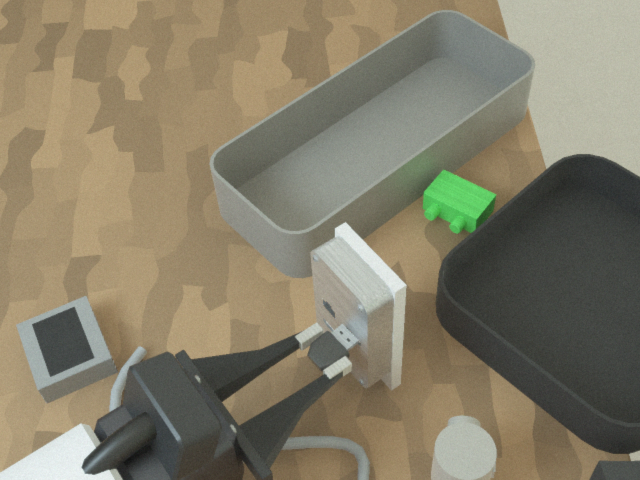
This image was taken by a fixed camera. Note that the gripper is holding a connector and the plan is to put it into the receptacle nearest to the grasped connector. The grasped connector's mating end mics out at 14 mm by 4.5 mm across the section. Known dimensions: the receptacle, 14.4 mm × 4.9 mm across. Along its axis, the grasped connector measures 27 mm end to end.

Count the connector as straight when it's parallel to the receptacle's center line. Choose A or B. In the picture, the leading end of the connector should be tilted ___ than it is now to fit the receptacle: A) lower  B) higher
A

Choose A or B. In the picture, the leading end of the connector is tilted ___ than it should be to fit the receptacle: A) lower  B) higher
B

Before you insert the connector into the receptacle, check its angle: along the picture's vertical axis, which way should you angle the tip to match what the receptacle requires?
Down

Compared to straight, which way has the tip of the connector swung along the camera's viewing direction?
Toward the camera

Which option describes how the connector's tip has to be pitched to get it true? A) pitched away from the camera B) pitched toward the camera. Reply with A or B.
A

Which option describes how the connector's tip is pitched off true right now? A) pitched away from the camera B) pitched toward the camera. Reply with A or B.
B

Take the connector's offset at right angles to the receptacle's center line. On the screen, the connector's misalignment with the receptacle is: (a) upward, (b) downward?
(a) upward

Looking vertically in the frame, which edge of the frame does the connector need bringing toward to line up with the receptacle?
The bottom edge

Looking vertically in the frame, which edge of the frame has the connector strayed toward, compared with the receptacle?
The top edge
